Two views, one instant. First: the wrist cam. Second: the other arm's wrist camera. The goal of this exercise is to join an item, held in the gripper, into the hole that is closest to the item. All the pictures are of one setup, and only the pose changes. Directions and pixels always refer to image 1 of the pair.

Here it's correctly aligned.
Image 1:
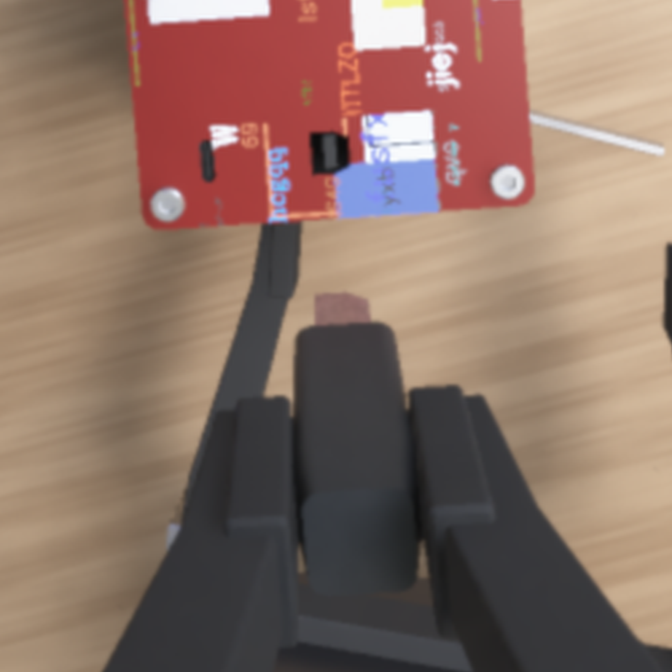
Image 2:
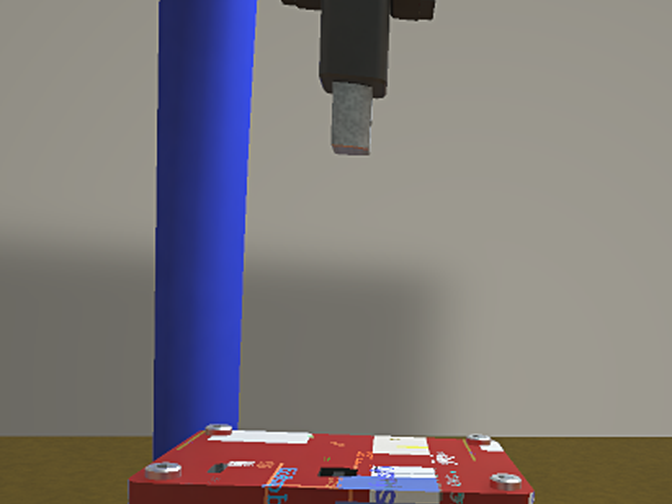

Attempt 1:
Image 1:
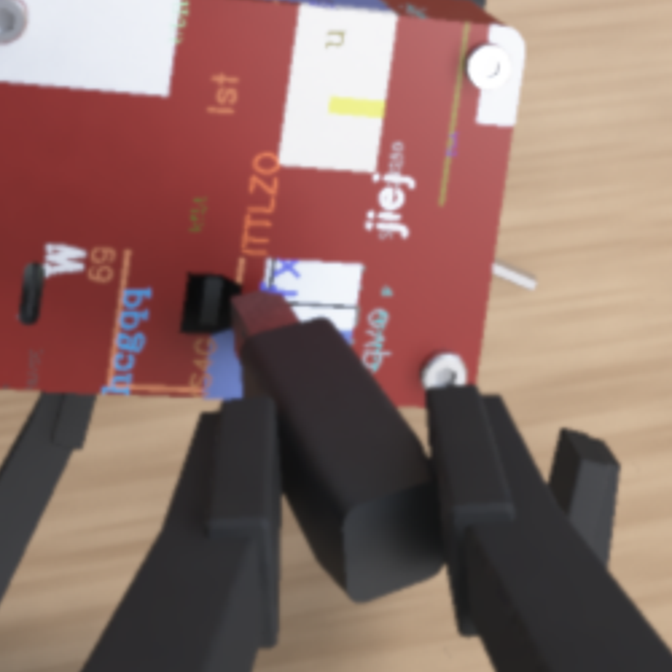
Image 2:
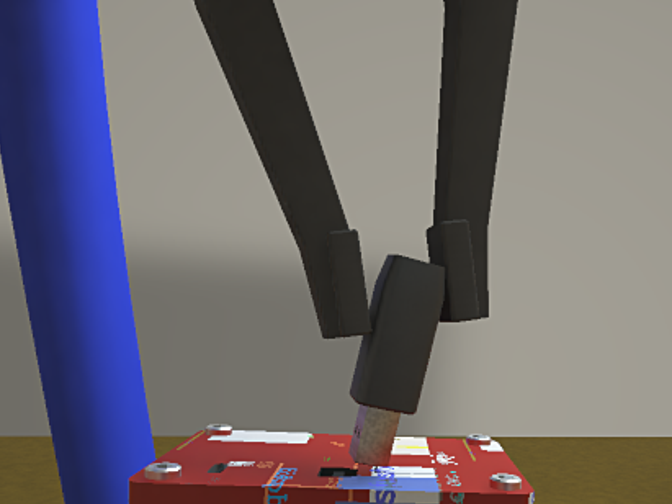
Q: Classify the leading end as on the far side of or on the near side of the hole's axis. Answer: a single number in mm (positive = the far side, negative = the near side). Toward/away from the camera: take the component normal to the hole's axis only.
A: 2.4
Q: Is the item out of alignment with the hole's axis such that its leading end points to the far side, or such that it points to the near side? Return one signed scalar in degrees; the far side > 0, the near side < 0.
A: -3
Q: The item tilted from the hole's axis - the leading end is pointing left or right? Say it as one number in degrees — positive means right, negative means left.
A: -10
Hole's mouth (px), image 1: (211, 304)

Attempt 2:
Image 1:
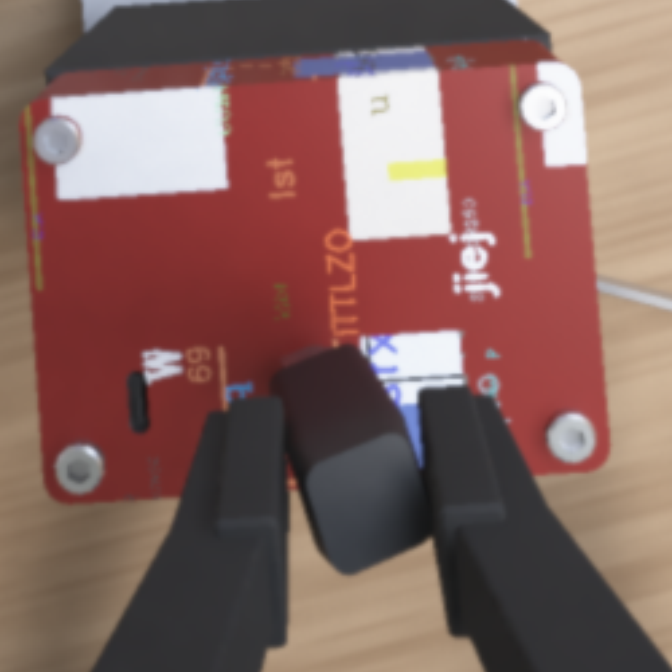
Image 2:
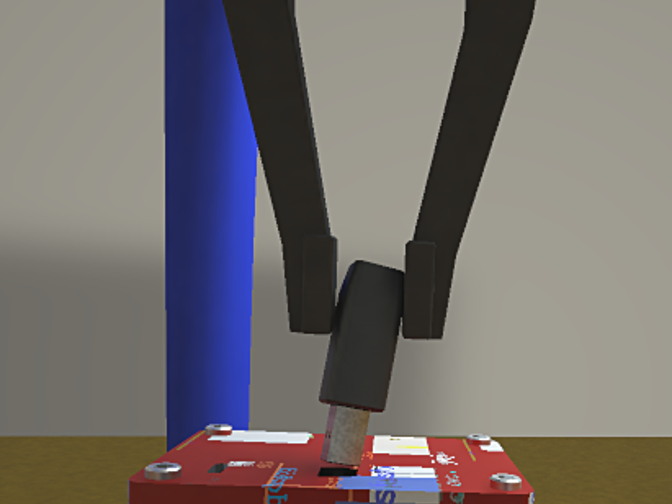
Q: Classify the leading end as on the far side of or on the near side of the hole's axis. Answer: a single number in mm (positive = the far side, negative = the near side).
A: -2.5
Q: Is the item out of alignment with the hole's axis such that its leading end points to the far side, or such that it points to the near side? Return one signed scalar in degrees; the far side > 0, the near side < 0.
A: 11
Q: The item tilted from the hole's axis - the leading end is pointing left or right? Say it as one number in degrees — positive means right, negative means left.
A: -7
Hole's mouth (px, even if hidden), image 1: (314, 391)
